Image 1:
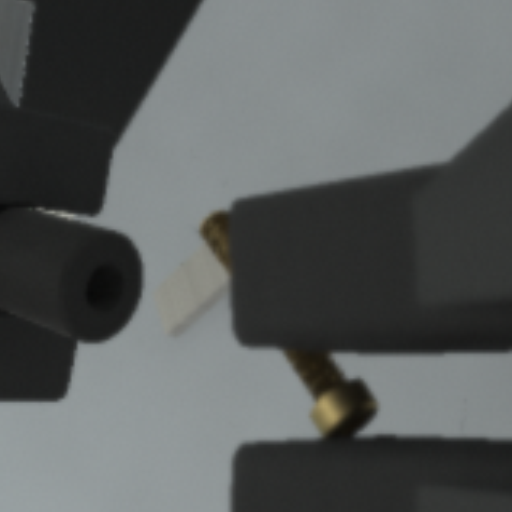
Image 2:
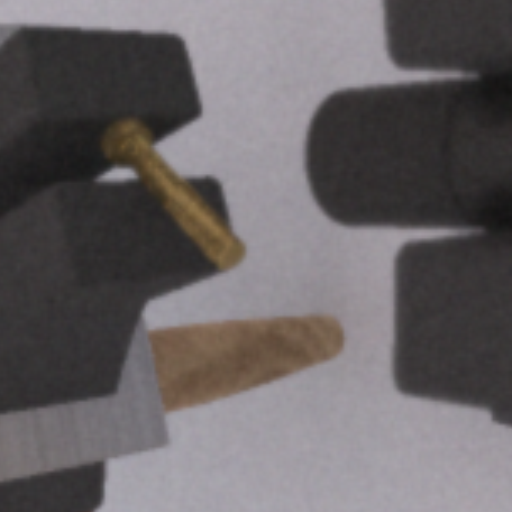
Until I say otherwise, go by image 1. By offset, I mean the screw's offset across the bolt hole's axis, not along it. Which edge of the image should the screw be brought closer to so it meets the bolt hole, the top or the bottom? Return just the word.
bottom
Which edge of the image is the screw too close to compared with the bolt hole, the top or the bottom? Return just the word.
top
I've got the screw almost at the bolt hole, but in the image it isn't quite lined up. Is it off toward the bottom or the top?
top
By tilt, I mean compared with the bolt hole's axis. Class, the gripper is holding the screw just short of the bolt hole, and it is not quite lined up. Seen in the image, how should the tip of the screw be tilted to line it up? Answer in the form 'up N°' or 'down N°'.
down 33°
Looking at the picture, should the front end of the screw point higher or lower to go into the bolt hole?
lower
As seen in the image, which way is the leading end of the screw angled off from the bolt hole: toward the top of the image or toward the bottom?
top
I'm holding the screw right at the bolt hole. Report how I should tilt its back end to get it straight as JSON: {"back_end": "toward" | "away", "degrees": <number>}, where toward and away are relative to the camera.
{"back_end": "toward", "degrees": 6}
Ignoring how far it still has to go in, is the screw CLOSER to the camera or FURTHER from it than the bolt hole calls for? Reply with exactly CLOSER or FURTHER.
CLOSER
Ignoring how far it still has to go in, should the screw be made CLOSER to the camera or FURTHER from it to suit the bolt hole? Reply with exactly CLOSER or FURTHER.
FURTHER
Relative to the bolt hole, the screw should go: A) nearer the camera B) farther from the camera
B
